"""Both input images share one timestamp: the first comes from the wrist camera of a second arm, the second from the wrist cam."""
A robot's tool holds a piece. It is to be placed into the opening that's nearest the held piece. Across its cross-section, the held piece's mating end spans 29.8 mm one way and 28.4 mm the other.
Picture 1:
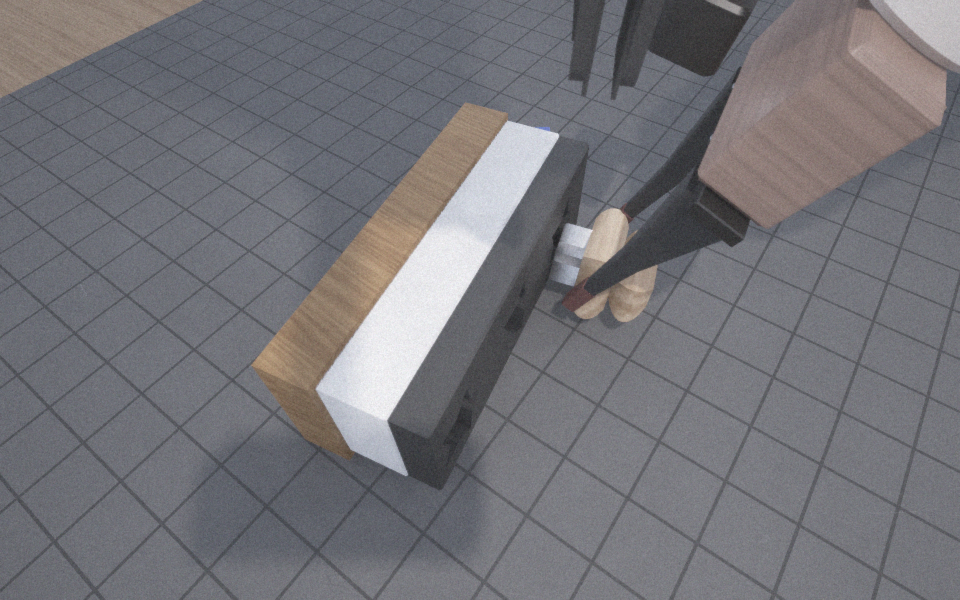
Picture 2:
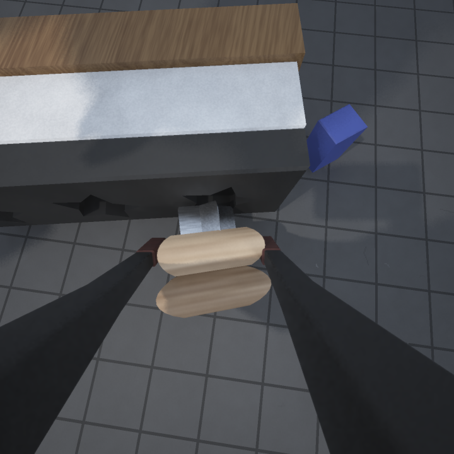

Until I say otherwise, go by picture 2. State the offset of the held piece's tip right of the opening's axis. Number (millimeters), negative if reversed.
-8.0
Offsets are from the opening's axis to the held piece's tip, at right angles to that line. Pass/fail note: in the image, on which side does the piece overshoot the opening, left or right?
Left
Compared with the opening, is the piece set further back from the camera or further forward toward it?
Further back
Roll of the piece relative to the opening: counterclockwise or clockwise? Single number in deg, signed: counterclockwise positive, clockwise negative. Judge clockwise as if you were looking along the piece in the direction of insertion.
-11
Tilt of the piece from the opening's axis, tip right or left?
left
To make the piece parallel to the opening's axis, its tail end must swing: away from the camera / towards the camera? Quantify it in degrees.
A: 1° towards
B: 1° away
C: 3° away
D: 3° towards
D
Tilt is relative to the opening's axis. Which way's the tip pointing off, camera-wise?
Toward the camera.
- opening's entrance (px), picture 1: (561, 232)
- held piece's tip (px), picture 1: (557, 250)
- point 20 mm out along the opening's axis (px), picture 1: (598, 243)
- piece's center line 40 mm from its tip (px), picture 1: (633, 273)
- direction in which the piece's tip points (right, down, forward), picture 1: [-0.94, -0.30, 0.17]
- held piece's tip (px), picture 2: (202, 209)
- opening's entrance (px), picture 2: (218, 201)
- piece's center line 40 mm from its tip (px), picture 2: (213, 288)
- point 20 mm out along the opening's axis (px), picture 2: (220, 242)
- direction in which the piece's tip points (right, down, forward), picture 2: [-0.14, -0.98, 0.14]
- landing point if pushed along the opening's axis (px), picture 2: (202, 206)
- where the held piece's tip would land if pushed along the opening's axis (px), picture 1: (554, 249)
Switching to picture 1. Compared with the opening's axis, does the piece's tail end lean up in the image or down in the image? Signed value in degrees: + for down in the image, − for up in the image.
-1
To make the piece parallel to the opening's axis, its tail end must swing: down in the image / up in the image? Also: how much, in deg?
down, 1°
